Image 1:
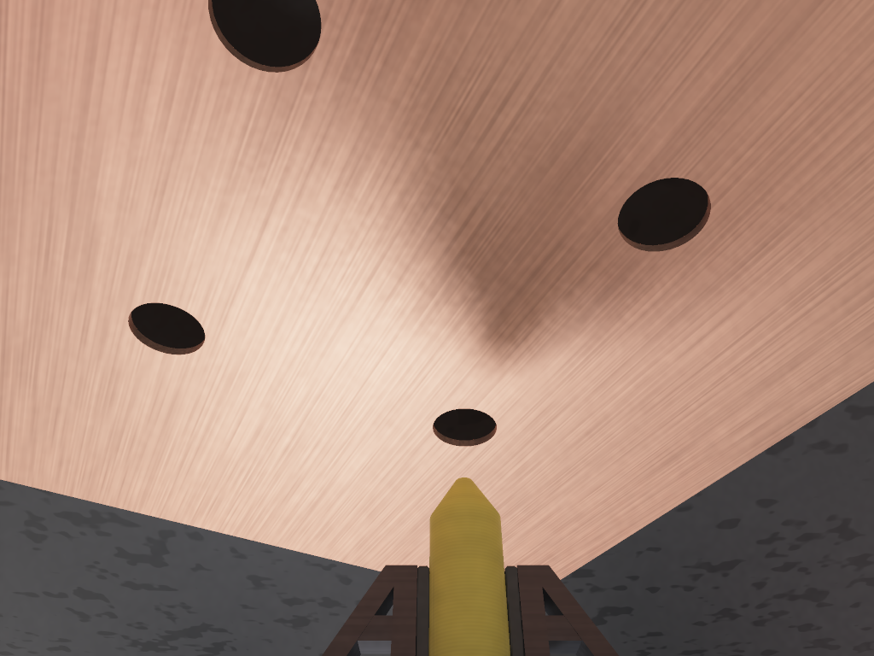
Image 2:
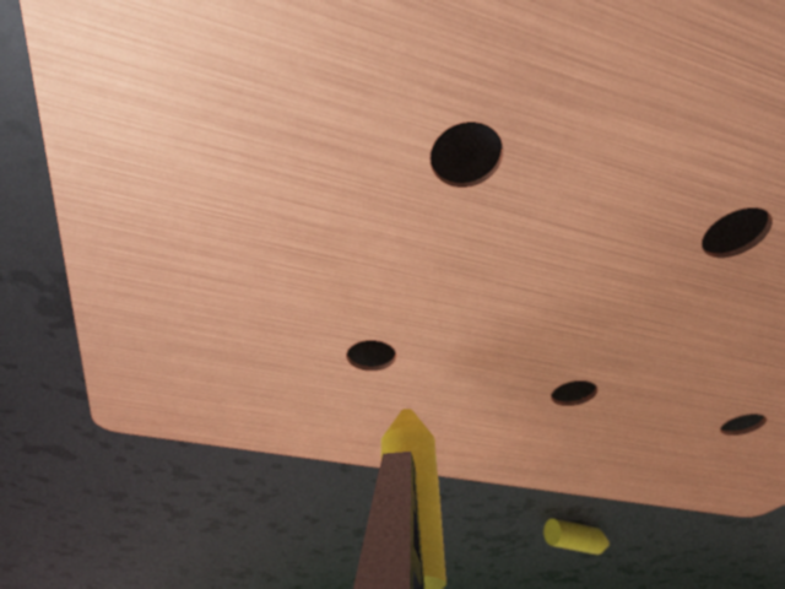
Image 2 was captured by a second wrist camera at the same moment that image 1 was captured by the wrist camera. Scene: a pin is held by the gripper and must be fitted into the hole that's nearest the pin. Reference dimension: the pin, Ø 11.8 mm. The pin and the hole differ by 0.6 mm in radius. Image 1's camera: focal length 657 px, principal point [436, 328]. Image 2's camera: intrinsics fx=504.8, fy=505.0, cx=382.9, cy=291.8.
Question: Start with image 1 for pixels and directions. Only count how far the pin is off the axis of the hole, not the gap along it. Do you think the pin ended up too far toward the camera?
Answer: Yes
